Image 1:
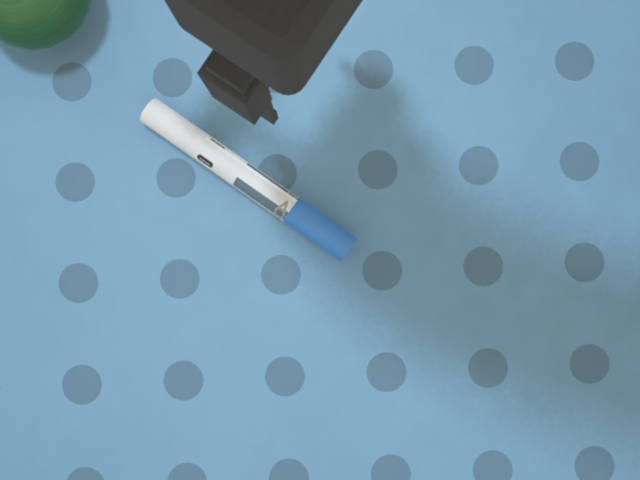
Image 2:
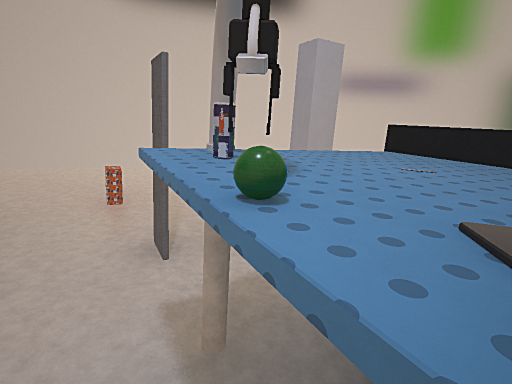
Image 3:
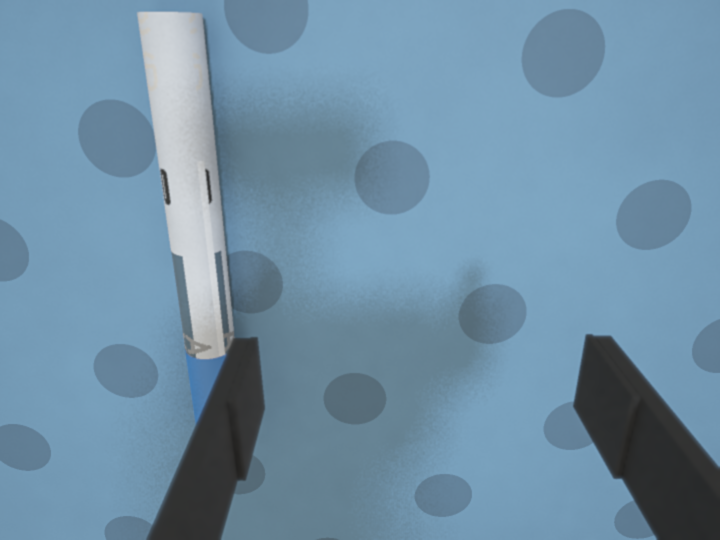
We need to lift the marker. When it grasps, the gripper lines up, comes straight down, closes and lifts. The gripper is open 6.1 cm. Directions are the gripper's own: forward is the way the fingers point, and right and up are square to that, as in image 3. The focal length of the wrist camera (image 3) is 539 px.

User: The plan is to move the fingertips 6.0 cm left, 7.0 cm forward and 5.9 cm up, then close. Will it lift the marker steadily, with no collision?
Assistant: Yes.

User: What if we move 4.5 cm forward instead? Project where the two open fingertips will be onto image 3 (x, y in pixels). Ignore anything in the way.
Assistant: (290, 278) and (517, 276)

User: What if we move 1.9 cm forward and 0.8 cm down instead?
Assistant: (279, 353) and (543, 351)

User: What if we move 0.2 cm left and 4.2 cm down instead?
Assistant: (267, 530) and (540, 529)
